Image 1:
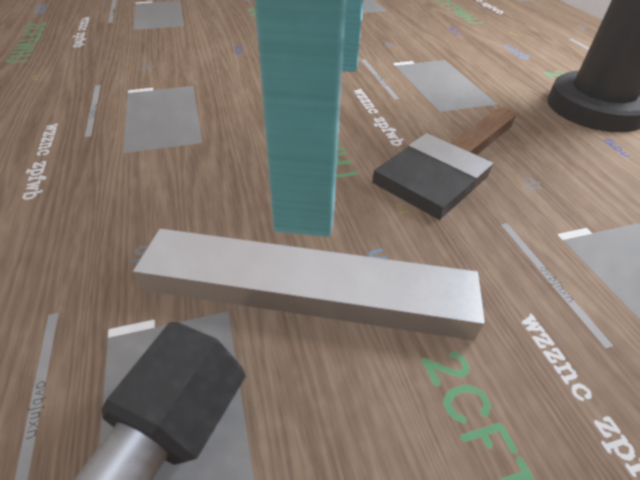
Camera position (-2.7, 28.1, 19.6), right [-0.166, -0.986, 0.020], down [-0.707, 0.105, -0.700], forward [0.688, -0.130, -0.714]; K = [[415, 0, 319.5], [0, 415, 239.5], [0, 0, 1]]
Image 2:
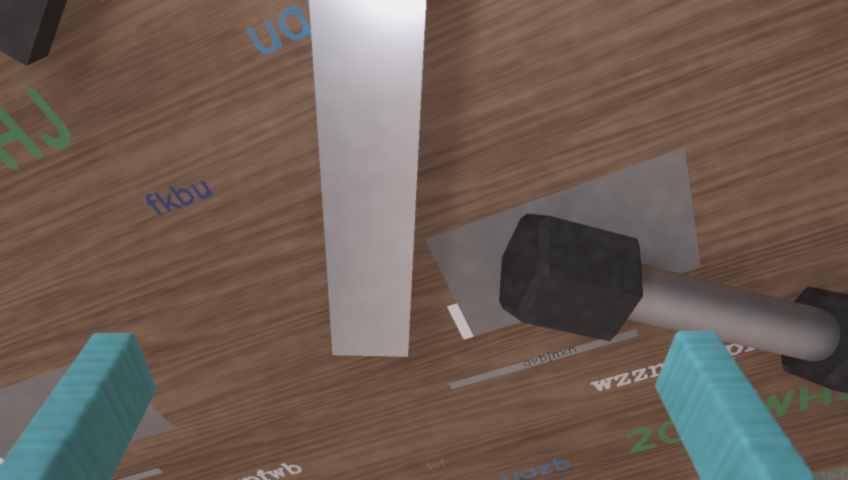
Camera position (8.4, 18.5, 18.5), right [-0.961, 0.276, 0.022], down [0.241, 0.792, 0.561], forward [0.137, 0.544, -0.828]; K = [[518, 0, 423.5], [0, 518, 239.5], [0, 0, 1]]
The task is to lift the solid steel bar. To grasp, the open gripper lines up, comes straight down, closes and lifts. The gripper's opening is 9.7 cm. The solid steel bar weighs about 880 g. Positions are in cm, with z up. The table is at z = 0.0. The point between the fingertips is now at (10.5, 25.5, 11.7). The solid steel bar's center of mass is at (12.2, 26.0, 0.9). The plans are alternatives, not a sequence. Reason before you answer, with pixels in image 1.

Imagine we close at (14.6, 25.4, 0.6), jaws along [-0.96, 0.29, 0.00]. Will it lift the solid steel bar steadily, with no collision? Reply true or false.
Open fingertips: (298, 318) and (321, 203)
Their height above the table: 0.6 cm
Way in: clear.
The fingers overlap it by 1.1 cm from their tips.
Width at the pads: 3.4 cm
Once gripped, the pads press on it head-on.
Weight: about 880 g
Center of mass: (307, 281), 0.1 cm horizontally from the middle of where it's gripped
The pads can hold that.
Answer: true

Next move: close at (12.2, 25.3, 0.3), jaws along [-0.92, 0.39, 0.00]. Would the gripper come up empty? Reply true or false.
Open fingertips: (297, 359) and (336, 230)
Their height above the table: 0.3 cm
Way in: clear.
The fingers overlap it by 1.4 cm from their tips.
Width at the pads: 3.5 cm
Once gripped, the pads press on it head-on.
Weight: about 880 g
Center of mass: (307, 281), 0.7 cm horizontally from the middle of where it's gripped
The pads can hold that.
Answer: false

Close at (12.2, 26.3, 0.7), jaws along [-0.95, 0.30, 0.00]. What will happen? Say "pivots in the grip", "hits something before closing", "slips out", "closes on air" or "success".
Open fingertips: (285, 359) and (314, 225)
Their height above the table: 0.7 cm
Way in: clear.
The fingers overlap it by 1.0 cm from their tips.
Width at the pads: 3.4 cm
Once gripped, the pads press on it head-on.
Weight: about 880 g
Center of mass: (307, 281), 0.3 cm horizontally from the middle of where it's gripped
The pads can hold that.
Answer: success

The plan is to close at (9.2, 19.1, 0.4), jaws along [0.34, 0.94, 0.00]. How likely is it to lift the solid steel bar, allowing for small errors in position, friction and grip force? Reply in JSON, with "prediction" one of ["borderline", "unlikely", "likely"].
Open fingertips: (350, 300) and (528, 328)
Their height above the table: 0.4 cm
Way in: a finger hits the solid steel bar at (351, 276).
Answer: {"prediction": "unlikely"}

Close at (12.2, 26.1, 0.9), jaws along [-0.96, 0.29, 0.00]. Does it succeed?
Open fingertips: (288, 357) and (315, 224)
Their height above the table: 0.9 cm
Way in: clear.
The fingers overlap it by 0.8 cm from their tips.
Width at the pads: 3.4 cm
Once gripped, the pads press on it head-on.
Weight: about 880 g
Center of mass: (307, 281), 0.2 cm horizontally from the middle of where it's gripped
The pads can hold that.
Answer: Yes

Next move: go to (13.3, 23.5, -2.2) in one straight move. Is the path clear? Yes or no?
Path of the gripper's tip: (326, 128) to (342, 293)
Height above the table: 11.7 cm to -2.2 cm
After 12.0 cm, a finger hits the table at (317, 358).
Answer: No

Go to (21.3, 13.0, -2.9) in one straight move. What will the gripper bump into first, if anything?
Path of the gripper's tip: (326, 128) to (445, 206)
Height above the table: 11.7 cm to -2.9 cm
After 15.7 cm, a finger hits the paintbrush at (433, 155).
Answer: The paintbrush

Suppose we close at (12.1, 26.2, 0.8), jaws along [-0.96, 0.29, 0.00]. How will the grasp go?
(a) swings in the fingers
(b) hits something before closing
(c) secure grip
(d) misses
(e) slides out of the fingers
Open fingertips: (288, 359) and (315, 225)
Their height above the table: 0.8 cm
Way in: clear.
The fingers overlap it by 0.9 cm from their tips.
Width at the pads: 3.4 cm
Once gripped, the pads press on it head-on.
Weight: about 880 g
Center of mass: (307, 281), 0.2 cm horizontally from the middle of where it's gripped
The pads can hold that.
Answer: c
